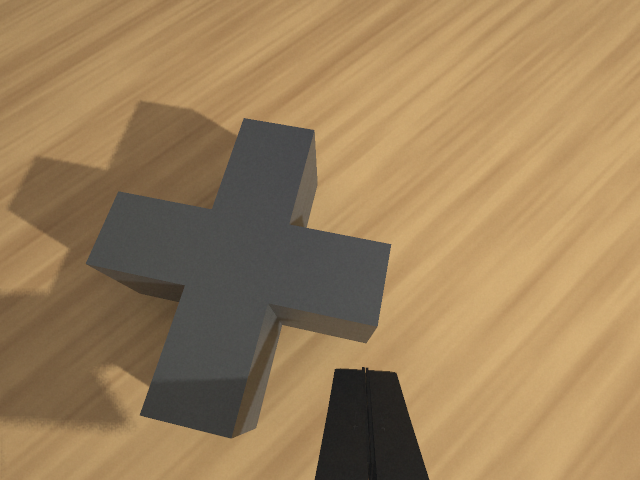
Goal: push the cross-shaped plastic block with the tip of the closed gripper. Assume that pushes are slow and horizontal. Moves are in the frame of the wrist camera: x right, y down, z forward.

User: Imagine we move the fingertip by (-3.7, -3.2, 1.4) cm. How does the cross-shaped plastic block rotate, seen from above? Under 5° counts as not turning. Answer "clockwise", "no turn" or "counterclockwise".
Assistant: no turn

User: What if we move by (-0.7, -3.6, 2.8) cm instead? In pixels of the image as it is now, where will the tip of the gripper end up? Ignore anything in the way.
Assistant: (331, 238)
